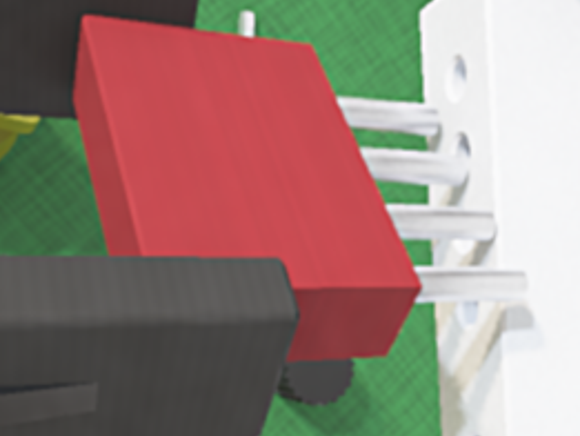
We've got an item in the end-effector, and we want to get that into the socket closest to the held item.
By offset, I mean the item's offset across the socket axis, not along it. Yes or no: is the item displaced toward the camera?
Yes

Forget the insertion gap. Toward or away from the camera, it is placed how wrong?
Too much toward the camera

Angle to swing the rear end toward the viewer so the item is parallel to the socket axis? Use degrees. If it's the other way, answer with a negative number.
-4

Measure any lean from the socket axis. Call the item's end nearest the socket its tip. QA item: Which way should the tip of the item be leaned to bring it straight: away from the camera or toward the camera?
The tip should be leaned 4° toward the camera.

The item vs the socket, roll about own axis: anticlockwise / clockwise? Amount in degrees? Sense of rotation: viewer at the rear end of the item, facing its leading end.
Anticlockwise, 37°

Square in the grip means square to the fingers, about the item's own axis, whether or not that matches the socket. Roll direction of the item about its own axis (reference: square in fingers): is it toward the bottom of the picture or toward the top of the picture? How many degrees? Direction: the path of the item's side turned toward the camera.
0°

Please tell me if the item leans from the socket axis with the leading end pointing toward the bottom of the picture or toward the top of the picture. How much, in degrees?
Down, 1°
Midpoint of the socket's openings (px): (461, 192)
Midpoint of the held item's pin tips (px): (472, 197)
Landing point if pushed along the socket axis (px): (478, 197)
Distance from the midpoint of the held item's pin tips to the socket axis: 3.8 mm
